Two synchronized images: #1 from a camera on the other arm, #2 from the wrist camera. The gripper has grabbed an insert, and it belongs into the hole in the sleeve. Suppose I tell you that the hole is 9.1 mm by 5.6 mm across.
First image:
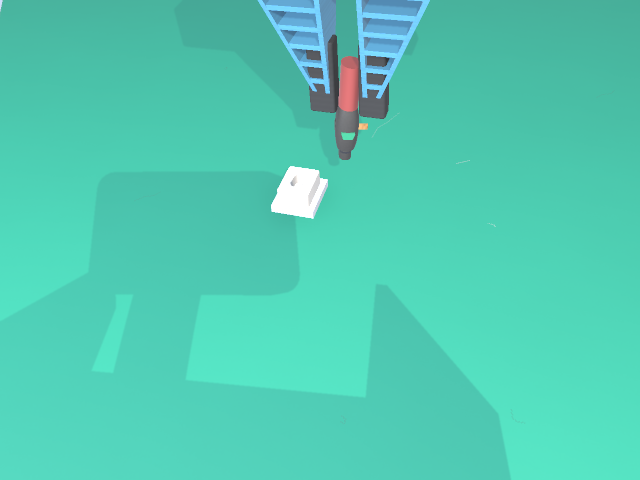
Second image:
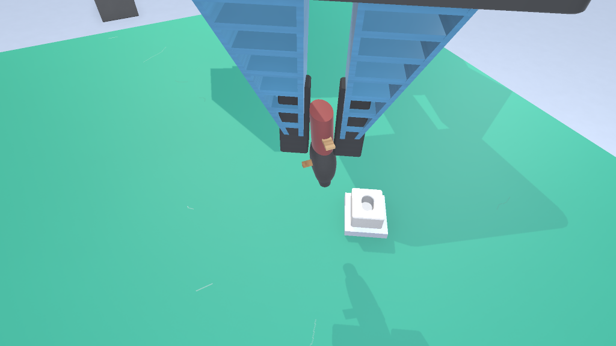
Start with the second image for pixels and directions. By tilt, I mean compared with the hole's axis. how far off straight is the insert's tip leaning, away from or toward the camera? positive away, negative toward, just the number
+7°
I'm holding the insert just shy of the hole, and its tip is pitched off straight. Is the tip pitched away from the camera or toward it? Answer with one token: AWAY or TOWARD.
AWAY
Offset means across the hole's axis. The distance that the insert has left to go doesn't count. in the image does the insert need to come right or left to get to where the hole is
right
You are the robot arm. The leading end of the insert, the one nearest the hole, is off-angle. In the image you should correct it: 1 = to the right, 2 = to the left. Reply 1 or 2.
2
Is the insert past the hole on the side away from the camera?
No
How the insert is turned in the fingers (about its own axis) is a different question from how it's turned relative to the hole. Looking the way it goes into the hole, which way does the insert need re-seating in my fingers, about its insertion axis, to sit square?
Clockwise
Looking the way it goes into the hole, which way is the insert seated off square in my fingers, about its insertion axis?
Counterclockwise
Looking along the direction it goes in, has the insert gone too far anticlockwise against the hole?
Yes
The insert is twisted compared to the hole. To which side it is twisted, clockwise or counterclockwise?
Counterclockwise
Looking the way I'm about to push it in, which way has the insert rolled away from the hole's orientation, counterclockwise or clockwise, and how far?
Counterclockwise, 21°.
